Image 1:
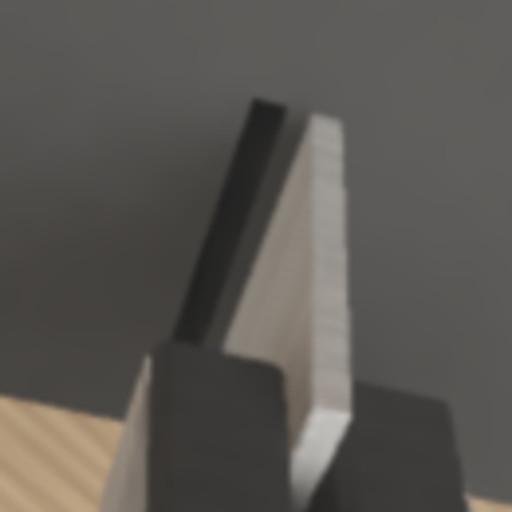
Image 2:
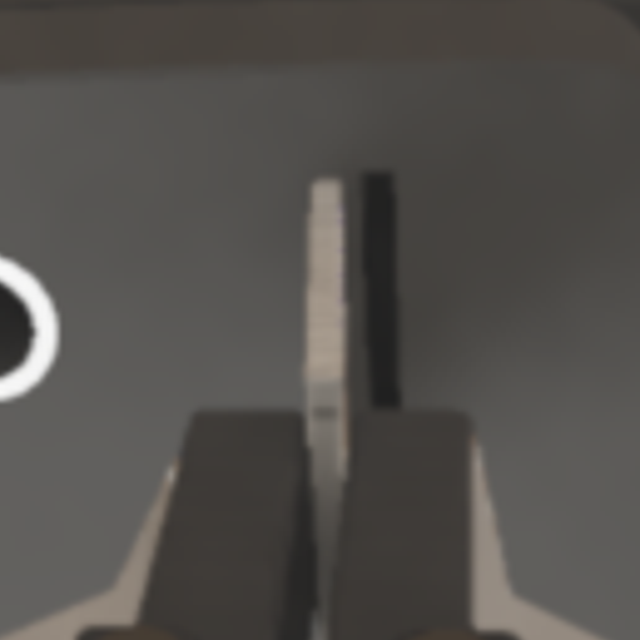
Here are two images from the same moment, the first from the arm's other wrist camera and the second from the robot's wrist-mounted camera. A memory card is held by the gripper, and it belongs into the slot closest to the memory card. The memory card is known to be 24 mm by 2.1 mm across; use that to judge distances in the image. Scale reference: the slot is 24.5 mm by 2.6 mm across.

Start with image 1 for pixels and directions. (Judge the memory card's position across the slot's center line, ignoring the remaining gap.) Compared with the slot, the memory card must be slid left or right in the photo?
Left
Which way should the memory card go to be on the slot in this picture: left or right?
left
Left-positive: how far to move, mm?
3.9 mm
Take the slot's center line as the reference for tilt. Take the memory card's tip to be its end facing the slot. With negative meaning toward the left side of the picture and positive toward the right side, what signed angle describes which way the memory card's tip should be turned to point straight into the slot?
-2°
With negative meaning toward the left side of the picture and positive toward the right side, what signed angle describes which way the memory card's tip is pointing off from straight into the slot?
+2°
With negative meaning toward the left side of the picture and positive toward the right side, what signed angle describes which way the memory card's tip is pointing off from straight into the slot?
+2°
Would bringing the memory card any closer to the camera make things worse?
No
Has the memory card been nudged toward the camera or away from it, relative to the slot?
Away from it
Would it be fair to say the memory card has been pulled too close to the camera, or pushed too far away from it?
pushed
